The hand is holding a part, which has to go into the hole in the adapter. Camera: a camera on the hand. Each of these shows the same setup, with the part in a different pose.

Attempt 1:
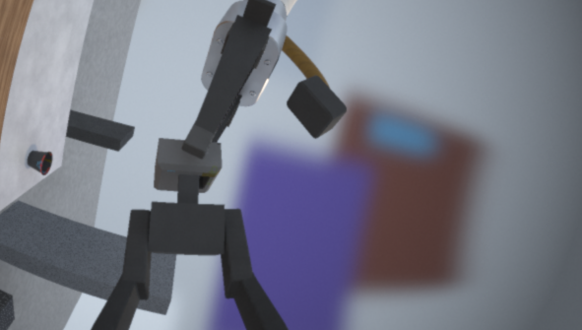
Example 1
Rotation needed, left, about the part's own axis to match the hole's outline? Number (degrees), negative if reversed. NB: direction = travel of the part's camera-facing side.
-7

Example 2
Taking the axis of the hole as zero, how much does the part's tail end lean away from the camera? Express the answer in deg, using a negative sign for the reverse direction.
7

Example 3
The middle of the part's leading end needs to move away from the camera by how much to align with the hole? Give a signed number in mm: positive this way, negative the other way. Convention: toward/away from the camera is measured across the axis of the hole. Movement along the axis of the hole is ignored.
19

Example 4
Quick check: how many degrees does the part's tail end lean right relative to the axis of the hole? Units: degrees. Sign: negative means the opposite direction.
-2

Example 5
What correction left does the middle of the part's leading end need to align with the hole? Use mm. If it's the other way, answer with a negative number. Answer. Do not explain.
-4

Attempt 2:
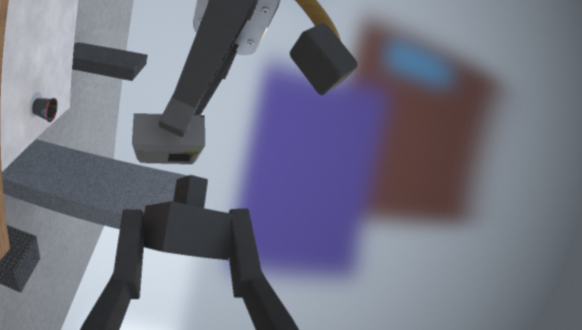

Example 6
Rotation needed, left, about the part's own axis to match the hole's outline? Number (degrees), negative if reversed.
20

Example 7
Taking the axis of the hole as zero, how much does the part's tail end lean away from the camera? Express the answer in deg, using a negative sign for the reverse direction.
-4

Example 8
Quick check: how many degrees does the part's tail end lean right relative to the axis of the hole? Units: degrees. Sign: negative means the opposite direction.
-8

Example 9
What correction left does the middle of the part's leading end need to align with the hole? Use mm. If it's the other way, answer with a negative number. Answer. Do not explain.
6

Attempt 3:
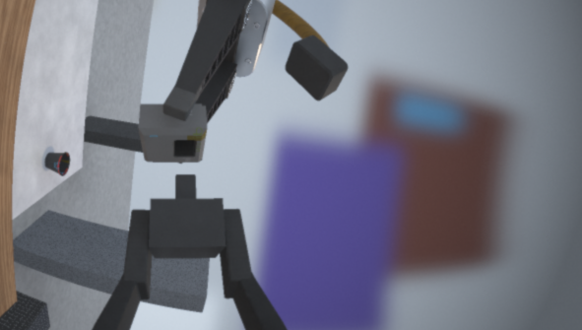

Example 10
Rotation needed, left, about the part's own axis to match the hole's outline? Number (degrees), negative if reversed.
0

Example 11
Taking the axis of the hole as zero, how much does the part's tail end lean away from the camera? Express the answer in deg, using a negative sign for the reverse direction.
0

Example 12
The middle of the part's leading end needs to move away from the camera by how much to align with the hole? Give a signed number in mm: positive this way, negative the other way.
0

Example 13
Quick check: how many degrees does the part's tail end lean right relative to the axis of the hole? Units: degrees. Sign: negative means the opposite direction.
0

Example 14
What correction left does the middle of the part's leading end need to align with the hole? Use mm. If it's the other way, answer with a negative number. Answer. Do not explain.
0
